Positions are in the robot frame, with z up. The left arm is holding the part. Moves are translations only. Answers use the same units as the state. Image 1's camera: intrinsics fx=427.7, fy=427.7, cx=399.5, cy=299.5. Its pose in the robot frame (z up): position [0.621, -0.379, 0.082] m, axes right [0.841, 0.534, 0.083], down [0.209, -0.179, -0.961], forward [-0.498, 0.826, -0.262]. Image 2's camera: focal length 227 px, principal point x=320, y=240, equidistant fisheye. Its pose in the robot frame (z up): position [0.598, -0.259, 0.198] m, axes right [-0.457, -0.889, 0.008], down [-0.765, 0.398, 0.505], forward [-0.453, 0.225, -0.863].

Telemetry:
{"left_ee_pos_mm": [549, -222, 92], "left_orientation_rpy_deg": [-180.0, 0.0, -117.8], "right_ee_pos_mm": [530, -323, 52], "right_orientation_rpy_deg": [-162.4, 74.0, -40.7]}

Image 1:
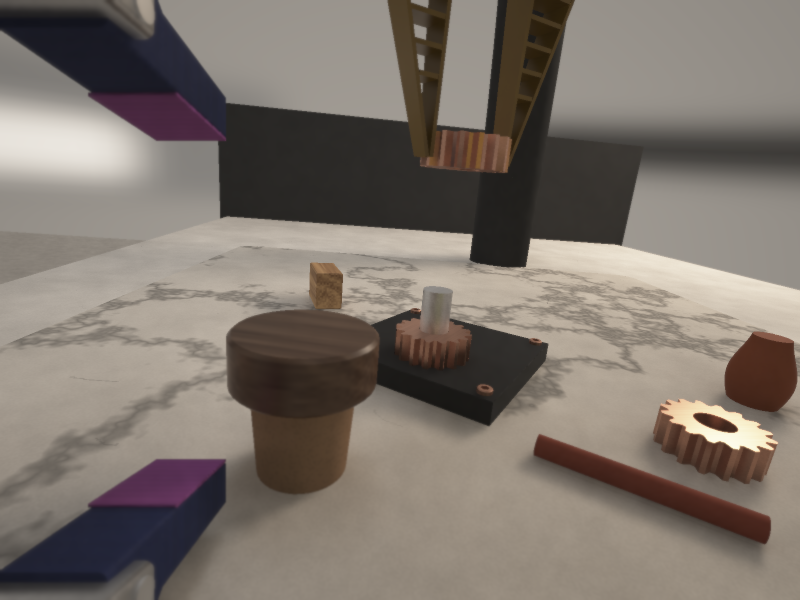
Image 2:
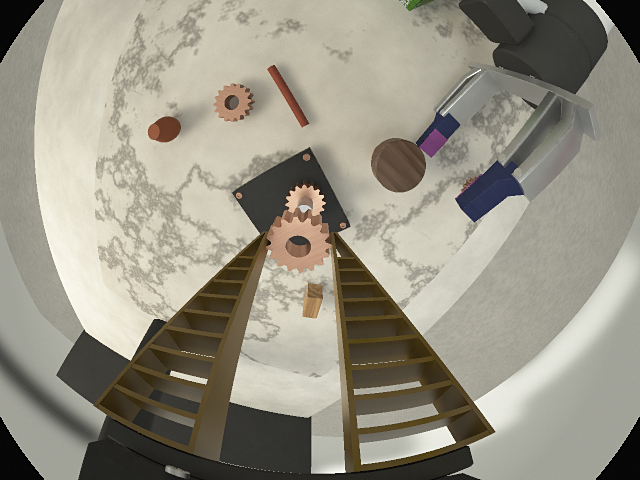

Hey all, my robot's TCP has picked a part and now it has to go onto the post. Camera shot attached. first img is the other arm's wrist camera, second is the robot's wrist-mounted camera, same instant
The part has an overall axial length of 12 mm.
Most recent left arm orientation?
[-180.0, 0.0, -117.8]
